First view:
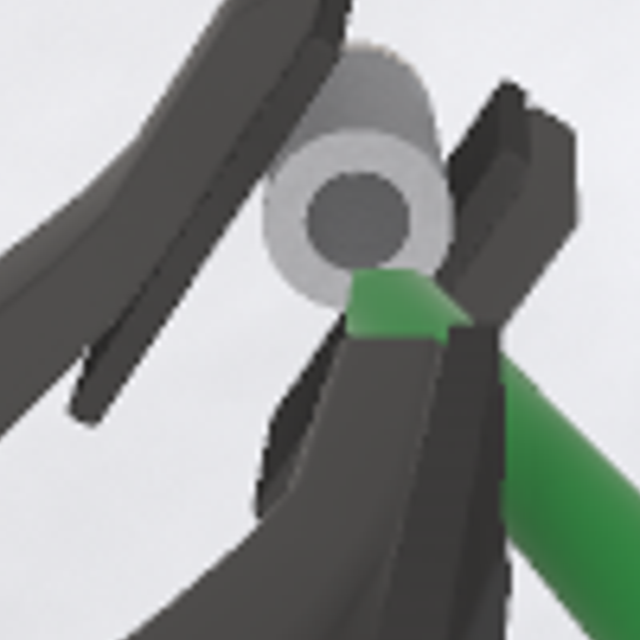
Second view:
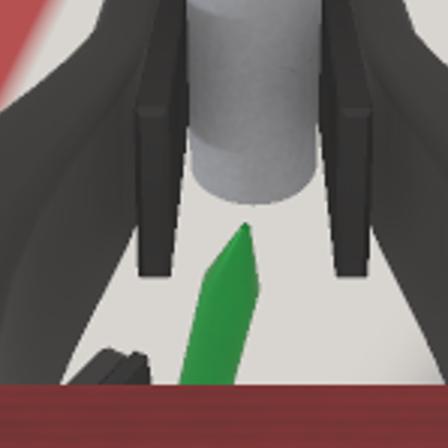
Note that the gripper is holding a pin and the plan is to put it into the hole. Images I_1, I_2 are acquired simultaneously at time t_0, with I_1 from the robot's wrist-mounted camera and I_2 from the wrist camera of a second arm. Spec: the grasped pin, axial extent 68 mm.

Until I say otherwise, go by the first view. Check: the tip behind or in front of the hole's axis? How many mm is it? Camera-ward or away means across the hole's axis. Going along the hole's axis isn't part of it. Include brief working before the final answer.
The first view: tip at x=358, y=276, hole at x=357, y=221
The second view: tip at x=245, y=226, hole at x=253, y=161
Let g be the gap along the axis, d the offset away from the first view's camera, and s the offset to the right in the first view
s ≈ -0.1 mm
In the first view it looks 3.3 mm out along the axis: 0.28 g + 0.96 d = 3.3
In the second view it looks 6.0 mm out along the axis: 0.78 g + 0.52 d - 0.36 s = 6.0
Solving: g = 6.6 mm, d = 1.5 mm
Answer: 1.5 mm behind

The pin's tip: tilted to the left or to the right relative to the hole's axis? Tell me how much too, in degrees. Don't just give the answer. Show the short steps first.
Tip at x=358, y=276
30 mm back along its center line: x=502, y=436
If it were straight, that would be at x=368, y=464
The difference has a component of 135.6 px to the right
At about 20.47 px/mm, that's 135.6 / 20.47 = 6.6 mm
Its back end leans asin(6.6 / 30) = 13° that way, so its tip points to the left
Answer: 13° left

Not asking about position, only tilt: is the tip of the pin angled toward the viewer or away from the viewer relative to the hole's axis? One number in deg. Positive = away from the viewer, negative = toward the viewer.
1
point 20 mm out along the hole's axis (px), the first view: x=363, y=324
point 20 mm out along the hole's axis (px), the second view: x=253, y=319
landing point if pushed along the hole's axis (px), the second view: x=246, y=170
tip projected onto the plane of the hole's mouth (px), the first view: x=357, y=243

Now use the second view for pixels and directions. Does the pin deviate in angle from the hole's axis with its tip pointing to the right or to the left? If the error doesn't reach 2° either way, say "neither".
right

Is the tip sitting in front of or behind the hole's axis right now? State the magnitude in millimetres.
1.3 mm in front

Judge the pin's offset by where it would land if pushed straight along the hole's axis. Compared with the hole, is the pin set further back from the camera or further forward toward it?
Further forward
